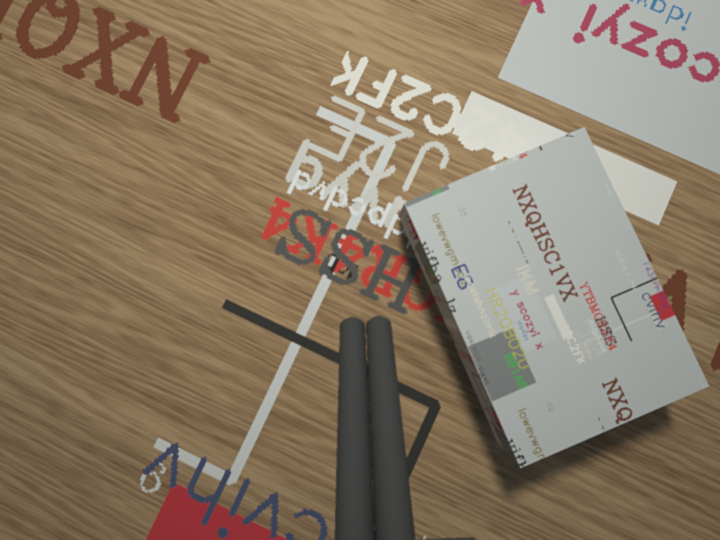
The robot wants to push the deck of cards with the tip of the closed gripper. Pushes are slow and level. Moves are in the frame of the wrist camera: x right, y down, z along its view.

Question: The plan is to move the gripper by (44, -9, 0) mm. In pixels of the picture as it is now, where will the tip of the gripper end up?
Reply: (500, 301)

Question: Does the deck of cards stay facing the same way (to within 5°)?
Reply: Yes

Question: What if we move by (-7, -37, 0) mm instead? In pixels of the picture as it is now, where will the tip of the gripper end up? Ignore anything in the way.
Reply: (345, 216)

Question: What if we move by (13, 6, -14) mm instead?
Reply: (413, 360)
